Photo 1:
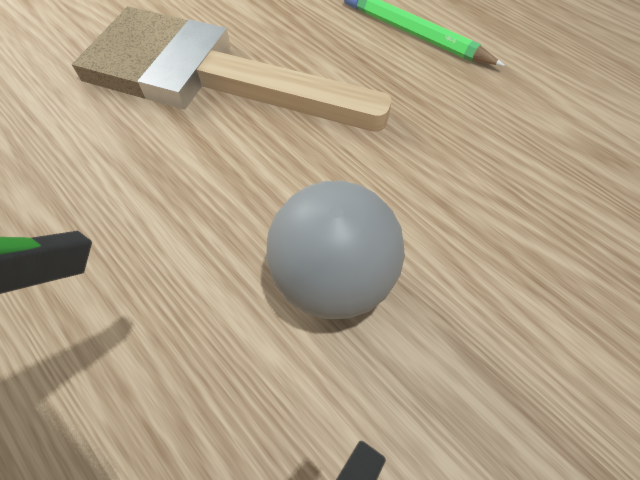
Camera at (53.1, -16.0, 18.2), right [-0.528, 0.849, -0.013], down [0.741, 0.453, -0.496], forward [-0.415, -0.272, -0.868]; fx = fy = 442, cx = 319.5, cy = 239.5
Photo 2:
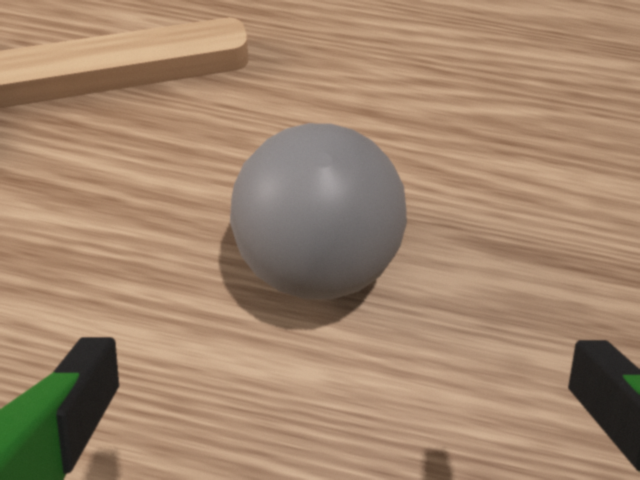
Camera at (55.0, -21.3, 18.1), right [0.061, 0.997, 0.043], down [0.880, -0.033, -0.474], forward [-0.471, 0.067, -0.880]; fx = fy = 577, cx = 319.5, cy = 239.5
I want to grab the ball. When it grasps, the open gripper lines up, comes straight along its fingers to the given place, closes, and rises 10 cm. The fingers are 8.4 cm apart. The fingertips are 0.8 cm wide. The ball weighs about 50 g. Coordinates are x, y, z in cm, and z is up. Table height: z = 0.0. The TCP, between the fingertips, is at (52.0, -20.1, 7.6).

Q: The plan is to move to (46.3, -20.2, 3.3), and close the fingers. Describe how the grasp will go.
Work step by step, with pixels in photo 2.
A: Open fingertips: (173, 214) and (455, 219)
Their height above the table: 3.3 cm
Way in: clear.
The fingers overlap it by 1.9 cm from their tips.
Width at the pads: 5.0 cm
Once gripped, the pads press on it about 15° from head-on.
Weight: about 50 g
Center of mass: (318, 212)
The pads can hold that.
Answer: It's held firmly, and lifts cleanly.

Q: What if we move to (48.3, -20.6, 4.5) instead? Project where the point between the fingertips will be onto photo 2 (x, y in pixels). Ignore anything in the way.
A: (309, 259)

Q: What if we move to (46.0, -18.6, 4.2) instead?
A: (371, 191)
